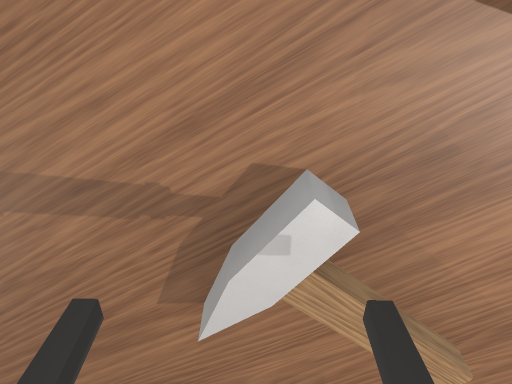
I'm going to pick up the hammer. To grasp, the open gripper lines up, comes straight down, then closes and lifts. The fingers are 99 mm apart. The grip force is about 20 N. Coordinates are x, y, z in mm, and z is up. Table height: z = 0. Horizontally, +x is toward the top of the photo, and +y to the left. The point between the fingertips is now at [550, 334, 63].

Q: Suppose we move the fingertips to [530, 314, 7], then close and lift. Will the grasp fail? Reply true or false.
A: false

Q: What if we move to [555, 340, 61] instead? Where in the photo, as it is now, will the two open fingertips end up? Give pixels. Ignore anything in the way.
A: [83, 296] and [350, 297]

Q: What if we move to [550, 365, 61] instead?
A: [22, 304] and [282, 306]
